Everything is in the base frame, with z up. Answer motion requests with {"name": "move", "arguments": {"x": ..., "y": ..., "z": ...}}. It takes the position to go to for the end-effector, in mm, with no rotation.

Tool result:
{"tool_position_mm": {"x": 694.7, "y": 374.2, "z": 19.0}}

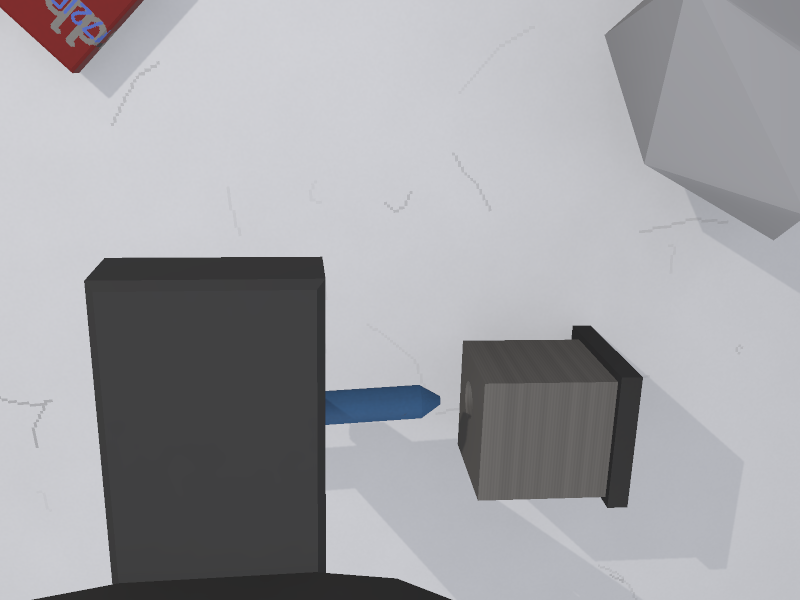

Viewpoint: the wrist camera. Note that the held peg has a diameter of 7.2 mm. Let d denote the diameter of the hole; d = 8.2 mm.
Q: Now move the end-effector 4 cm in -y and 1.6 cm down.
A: {"name": "move", "arguments": {"x": 694.7, "y": 334.2, "z": 3.0}}
